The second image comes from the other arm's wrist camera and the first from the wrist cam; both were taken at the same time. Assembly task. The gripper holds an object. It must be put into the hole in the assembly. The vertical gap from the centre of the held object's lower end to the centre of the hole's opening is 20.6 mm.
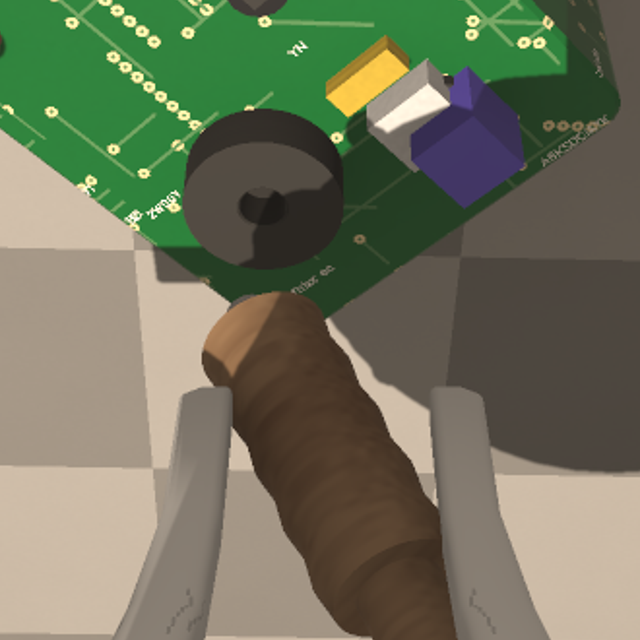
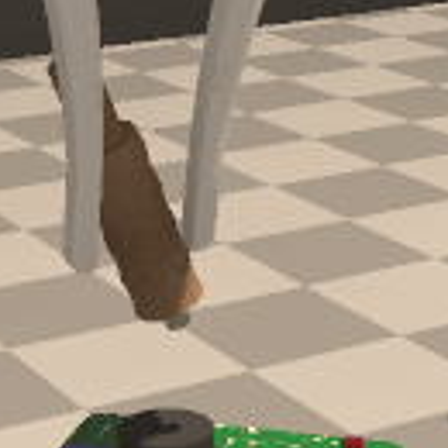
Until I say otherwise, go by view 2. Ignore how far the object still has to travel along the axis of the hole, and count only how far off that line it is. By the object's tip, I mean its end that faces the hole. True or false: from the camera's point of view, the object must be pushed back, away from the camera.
True
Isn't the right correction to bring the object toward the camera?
No
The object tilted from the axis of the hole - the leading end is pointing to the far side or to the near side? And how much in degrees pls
12 deg to the far side
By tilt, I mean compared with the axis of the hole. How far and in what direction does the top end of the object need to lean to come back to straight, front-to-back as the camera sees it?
12° away from the camera
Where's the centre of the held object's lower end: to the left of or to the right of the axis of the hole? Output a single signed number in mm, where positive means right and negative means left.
2.6
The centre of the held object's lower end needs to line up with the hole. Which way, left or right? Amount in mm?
2.6 mm left
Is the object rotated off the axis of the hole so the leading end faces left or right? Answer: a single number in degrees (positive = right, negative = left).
18
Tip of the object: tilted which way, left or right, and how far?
18° to the right
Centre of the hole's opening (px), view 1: [263, 208]
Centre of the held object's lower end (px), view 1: [246, 311]
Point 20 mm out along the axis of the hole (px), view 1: [256, 337]
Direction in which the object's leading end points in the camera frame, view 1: [-0.37, -0.65, 0.66]
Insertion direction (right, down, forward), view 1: [0.00, -0.71, 0.70]
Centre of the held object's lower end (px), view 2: [178, 323]
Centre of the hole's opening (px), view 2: [165, 427]
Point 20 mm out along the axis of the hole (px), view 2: [162, 320]
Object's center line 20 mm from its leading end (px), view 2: [137, 224]
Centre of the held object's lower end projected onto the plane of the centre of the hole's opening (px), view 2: [181, 434]
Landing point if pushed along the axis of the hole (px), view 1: [254, 178]
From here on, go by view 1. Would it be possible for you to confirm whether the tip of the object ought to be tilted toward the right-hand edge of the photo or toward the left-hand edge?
It ought to be tilted toward the right-hand edge.
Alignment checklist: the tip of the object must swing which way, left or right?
right
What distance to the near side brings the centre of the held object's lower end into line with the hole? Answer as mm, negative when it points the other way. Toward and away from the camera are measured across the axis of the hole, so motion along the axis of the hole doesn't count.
-3.9
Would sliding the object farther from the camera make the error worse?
No
